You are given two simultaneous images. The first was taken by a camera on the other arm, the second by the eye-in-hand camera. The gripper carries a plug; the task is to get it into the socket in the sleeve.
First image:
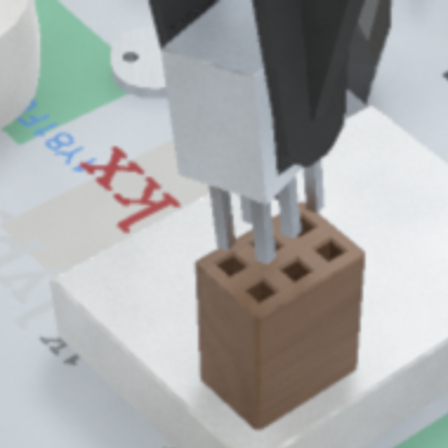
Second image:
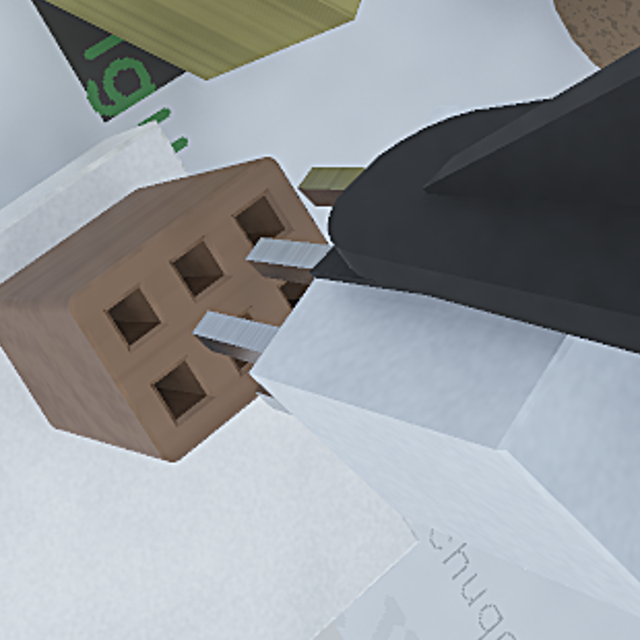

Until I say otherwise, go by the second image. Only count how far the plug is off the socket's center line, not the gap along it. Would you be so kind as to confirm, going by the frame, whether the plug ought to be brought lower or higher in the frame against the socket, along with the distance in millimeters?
Lower, 1 mm

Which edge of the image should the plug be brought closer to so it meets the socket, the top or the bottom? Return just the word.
bottom

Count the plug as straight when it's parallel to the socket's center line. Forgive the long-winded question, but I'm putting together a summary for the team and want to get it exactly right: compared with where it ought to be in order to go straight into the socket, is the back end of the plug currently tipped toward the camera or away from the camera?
Away

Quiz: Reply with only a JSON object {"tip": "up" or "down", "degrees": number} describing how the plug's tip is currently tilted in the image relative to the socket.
{"tip": "up", "degrees": 7}

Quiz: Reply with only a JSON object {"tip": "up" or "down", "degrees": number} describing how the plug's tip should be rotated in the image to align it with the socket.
{"tip": "down", "degrees": 7}

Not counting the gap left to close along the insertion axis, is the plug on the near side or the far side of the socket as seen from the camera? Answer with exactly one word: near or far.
far

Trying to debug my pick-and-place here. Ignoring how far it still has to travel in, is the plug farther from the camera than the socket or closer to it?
Farther

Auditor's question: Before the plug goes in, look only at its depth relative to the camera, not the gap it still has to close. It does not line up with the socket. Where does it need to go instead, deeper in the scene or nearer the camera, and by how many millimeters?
Nearer the camera, 2 mm

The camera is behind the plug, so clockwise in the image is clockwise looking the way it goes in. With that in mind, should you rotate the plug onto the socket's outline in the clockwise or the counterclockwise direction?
Rotate it in the clockwise direction.

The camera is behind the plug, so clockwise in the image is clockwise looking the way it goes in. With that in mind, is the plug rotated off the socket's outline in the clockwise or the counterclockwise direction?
It's rotated off in the counterclockwise direction.

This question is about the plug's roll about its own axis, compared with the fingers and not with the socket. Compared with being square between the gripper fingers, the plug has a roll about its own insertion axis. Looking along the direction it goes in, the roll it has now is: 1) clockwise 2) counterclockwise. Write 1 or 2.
2

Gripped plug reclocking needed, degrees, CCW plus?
-9°

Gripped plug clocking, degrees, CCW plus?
+9°
